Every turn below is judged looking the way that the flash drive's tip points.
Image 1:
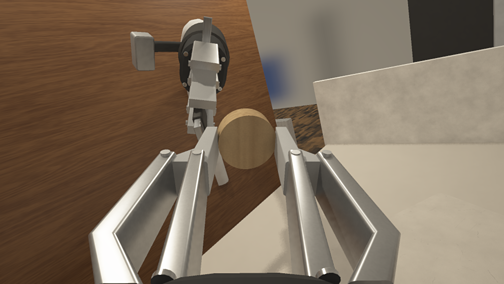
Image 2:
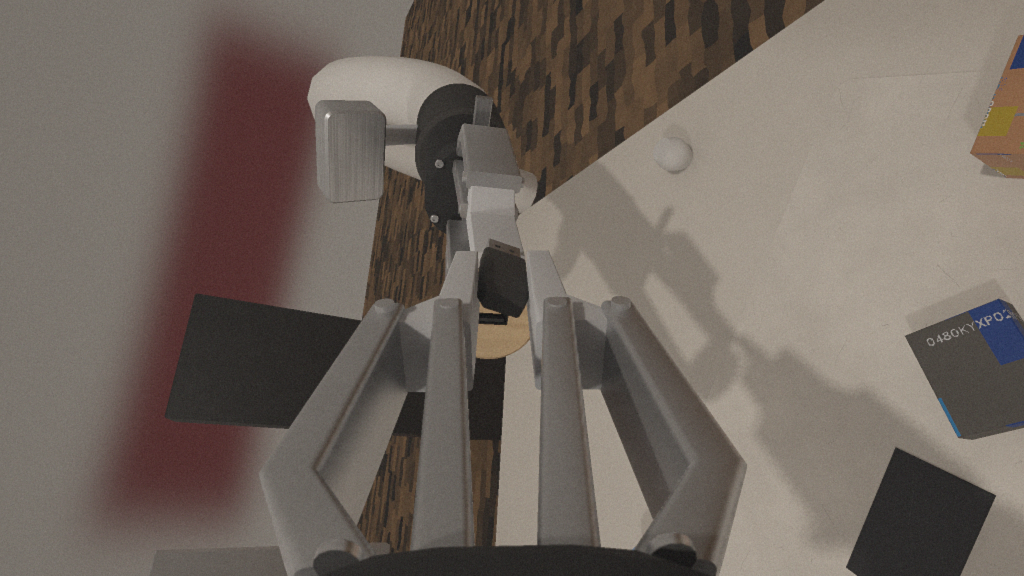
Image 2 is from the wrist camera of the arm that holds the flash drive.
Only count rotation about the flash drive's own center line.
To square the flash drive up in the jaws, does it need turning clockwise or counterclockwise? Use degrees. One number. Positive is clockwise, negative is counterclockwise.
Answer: -20

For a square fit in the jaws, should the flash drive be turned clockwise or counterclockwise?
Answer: counterclockwise
